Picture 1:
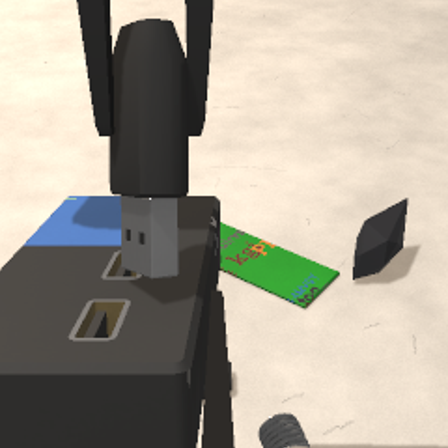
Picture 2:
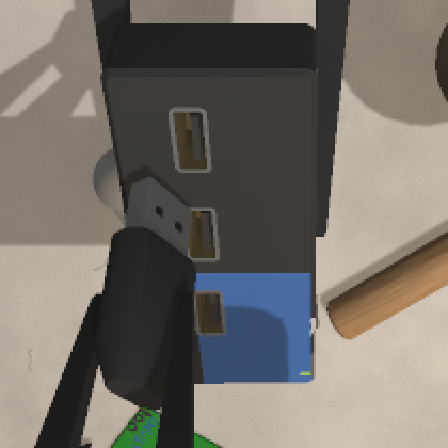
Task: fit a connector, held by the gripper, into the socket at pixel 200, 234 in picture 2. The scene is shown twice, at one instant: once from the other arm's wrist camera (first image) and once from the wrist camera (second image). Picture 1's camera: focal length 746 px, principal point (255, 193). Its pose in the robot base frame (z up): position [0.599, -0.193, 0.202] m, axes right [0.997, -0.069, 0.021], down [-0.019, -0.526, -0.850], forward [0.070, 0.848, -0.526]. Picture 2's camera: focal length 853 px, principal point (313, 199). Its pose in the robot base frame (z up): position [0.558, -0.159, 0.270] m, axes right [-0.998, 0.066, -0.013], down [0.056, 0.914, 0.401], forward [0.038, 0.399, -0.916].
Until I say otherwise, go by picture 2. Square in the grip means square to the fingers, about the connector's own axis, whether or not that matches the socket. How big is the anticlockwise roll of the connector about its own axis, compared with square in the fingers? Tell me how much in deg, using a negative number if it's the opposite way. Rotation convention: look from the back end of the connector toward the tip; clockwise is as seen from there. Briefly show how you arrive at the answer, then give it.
Across its tip, its midline runs from (152, 201) to (172, 193)
Square in the fingers, that would run from (149, 197) to (175, 197)
So it's rolled about 32° anticlockwise
So: +32
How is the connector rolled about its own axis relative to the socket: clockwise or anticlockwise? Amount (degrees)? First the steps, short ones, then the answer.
Across its tip, its midline runs from (152, 201) to (172, 193)
Matched to the socket, that would run from (149, 197) to (175, 197)
So it's rolled about 32° anticlockwise
So: anticlockwise, 32 deg
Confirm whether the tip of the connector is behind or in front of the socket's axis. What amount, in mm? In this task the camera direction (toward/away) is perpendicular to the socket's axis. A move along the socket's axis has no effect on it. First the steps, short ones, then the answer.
Picture 2: tip at (162, 197), socket at (200, 234)
Picture 1: tip at (149, 272), socket at (127, 264)
Let g be the gap along the axis, d the offset away from picture 2's camera, and s the offset to the right in picture 2
s ≈ -8.0 mm
In picture 2 it looks -5.8 mm out along the axis: 0.69 g + 0.73 d + 0.03 s = -5.8
In picture 1 it looks -1.4 mm out along the axis: 0.94 g + 0.32 d + 0.13 s = -1.4
Solving: g = 3.3 mm, d = -10.7 mm
So: in front, 10.7 mm
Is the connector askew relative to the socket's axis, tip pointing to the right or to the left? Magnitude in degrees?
left, 3 deg
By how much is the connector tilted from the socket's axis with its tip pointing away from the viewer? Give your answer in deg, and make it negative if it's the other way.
-11
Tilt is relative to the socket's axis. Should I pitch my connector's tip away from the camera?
Yes.
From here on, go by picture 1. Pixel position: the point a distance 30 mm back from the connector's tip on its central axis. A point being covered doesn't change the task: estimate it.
(146, 77)
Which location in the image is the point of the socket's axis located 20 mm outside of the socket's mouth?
(121, 150)
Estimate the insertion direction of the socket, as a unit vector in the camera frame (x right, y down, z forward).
[0.00, 0.97, 0.26]
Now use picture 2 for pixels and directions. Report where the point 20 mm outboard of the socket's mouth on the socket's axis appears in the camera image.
(190, 313)
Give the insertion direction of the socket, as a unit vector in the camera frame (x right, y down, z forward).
[-0.01, -0.65, 0.76]
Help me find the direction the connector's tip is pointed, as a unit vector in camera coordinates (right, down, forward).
[-0.01, -0.79, 0.61]
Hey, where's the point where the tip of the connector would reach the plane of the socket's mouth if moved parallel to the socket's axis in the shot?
(164, 185)
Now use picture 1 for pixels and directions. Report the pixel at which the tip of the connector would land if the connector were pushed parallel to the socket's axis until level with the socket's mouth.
(149, 291)
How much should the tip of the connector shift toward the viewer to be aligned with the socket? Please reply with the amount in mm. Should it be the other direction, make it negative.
-13.0
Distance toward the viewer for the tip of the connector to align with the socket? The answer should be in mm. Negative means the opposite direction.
-13.0
